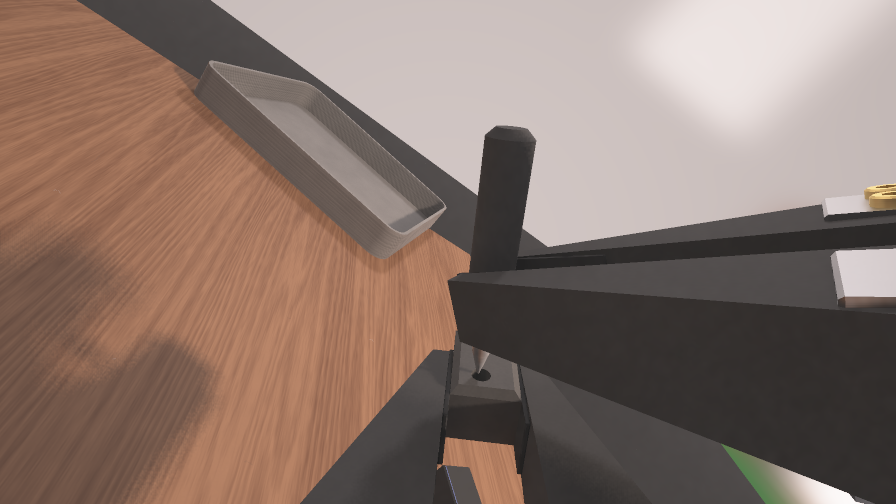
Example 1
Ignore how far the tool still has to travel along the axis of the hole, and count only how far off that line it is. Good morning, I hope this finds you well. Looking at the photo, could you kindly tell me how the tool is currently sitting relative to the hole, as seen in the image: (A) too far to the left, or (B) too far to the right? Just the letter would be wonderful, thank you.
A

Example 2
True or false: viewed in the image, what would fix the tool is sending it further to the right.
True
